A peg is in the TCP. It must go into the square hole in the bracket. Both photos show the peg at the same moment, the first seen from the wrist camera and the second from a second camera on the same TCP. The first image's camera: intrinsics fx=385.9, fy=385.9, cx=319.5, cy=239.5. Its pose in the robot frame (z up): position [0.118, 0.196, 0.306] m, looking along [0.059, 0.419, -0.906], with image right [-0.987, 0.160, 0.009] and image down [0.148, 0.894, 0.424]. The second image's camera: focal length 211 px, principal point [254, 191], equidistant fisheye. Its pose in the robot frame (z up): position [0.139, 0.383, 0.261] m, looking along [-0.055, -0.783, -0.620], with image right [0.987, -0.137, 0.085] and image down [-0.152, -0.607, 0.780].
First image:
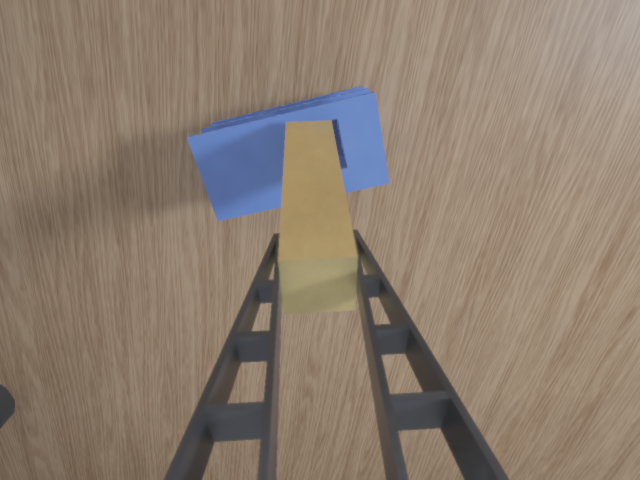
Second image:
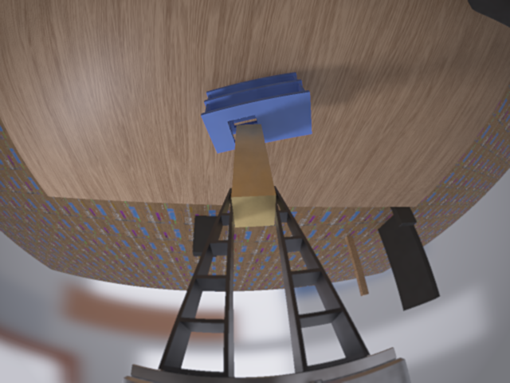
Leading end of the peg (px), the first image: [309, 142]
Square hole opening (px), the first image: [317, 150]
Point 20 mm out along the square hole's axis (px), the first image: [317, 157]
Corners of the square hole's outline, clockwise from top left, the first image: [287, 131], [336, 119], [346, 168], [299, 178]
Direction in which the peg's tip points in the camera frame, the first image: [-0.05, -0.62, 0.78]
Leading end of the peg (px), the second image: [249, 135]
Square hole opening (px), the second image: [244, 129]
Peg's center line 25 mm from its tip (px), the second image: [249, 145]
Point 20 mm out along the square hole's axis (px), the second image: [245, 140]
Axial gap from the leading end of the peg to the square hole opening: 0.0046 m
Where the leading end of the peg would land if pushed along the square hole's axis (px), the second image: [249, 133]
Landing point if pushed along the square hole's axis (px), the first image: [309, 141]

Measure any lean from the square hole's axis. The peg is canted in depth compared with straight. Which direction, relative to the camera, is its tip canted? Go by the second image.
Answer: Away from the camera

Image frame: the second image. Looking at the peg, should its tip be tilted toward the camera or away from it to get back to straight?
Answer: toward

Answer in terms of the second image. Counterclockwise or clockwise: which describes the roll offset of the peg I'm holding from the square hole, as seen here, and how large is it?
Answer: Clockwise, 11°.

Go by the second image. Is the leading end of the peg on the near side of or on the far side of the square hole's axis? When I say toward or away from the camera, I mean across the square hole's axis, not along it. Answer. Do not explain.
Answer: Far side

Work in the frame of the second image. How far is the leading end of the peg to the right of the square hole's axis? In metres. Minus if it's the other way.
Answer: 0.0045

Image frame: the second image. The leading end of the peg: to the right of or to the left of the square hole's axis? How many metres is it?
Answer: 0.0045 m right

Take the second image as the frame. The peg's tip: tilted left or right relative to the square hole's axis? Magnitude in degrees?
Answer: 1 degree right

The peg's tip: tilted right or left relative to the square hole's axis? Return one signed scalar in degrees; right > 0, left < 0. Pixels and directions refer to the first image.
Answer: -2

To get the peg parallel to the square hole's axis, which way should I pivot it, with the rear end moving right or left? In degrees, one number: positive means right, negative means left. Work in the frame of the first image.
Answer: -2

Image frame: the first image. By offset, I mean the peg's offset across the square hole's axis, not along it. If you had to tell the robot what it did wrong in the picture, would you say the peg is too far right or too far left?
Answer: I'd say it's too far left.

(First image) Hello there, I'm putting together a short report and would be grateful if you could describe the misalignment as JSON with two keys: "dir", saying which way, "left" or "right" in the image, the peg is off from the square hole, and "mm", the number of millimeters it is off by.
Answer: {"dir": "left", "mm": 4.9}
